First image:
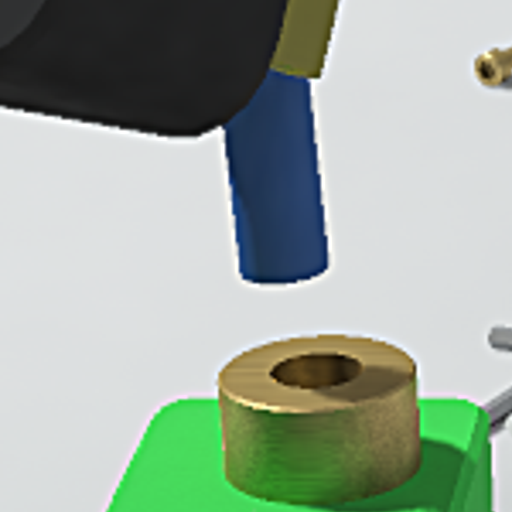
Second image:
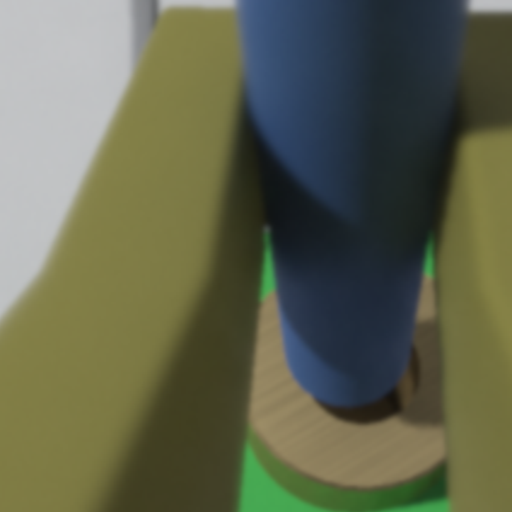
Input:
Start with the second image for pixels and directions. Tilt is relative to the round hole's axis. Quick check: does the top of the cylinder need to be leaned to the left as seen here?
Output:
No.
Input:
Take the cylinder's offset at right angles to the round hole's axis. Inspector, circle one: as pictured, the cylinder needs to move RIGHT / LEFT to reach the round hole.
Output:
Right
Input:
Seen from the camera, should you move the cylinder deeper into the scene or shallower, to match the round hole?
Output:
Deeper
